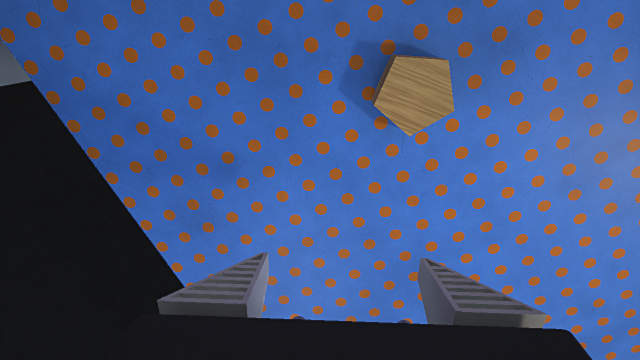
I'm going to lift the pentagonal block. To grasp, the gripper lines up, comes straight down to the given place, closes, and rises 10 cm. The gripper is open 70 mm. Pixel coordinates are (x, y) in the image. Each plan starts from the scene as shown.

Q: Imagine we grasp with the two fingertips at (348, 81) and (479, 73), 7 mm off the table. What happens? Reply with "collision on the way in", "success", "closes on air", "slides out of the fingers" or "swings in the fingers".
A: success

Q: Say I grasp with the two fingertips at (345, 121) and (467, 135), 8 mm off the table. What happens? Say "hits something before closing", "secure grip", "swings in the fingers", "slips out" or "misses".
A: slips out

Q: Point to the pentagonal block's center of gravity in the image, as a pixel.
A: (413, 92)
